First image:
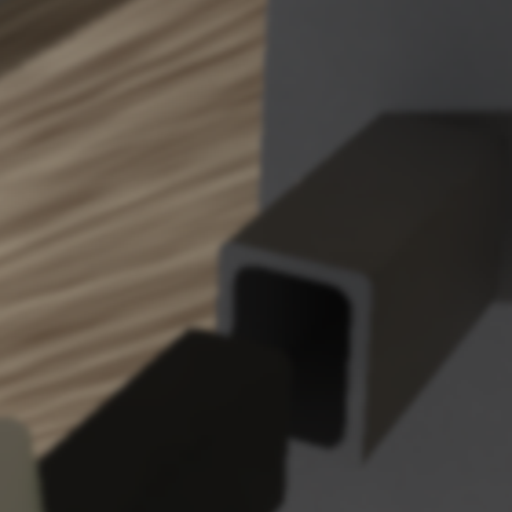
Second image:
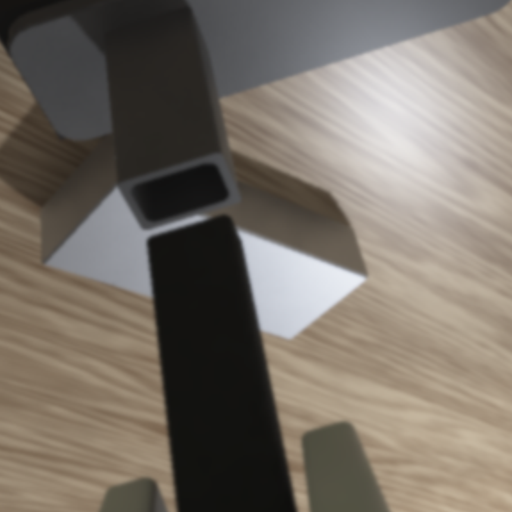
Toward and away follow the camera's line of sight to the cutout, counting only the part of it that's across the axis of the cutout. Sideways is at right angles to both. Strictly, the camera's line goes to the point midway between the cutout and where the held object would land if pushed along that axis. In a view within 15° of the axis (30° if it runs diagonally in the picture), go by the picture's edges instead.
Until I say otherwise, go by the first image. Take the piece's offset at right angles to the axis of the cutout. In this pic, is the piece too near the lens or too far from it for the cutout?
Too far
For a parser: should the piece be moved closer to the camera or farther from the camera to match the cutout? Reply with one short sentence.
It should be moved closer to the camera.
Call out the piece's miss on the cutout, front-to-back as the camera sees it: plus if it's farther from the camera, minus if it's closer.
+1 mm
